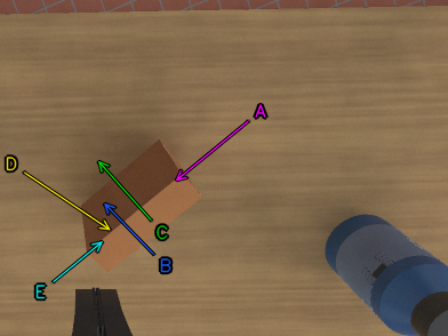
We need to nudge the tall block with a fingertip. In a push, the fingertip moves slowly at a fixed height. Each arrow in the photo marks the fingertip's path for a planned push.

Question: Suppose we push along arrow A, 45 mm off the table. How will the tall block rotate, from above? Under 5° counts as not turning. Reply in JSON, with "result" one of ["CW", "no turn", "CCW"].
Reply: {"result": "no turn"}
